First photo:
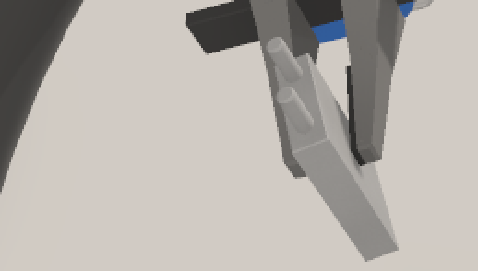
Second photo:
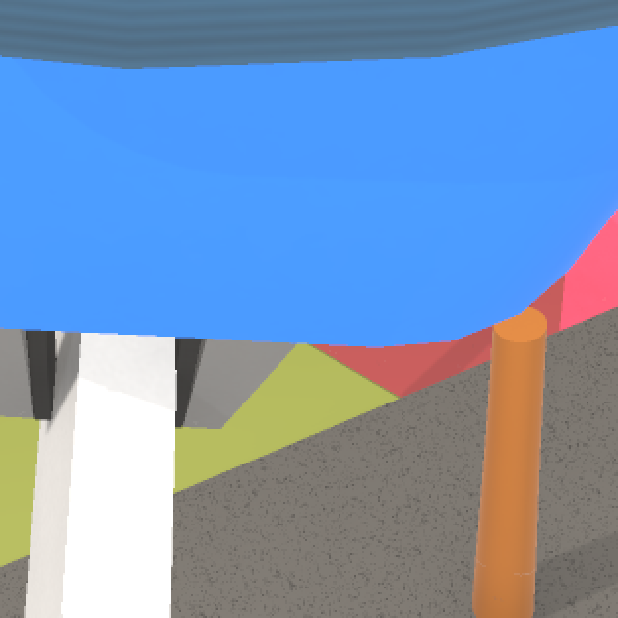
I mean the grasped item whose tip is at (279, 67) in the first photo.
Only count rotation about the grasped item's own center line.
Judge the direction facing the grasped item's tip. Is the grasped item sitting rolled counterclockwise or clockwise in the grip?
counterclockwise
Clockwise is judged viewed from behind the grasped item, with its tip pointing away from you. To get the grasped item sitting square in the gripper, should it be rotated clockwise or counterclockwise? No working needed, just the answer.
counterclockwise
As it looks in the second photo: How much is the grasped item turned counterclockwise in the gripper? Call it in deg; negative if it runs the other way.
-10
